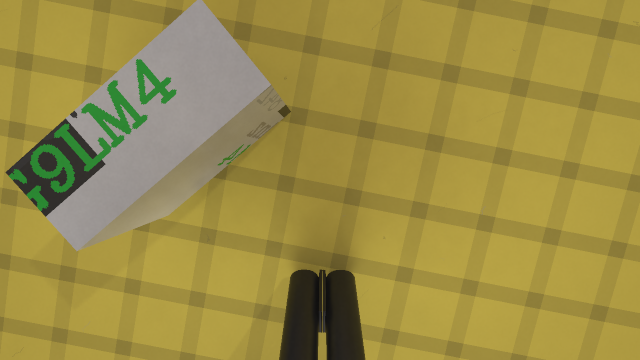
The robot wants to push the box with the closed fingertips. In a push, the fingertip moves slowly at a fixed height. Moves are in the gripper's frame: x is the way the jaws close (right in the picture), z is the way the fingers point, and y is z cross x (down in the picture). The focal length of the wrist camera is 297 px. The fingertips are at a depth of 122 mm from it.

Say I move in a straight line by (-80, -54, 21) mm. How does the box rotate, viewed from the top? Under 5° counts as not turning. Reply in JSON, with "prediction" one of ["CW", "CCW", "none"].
{"prediction": "CW"}

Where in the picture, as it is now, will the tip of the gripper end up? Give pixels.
(121, 138)
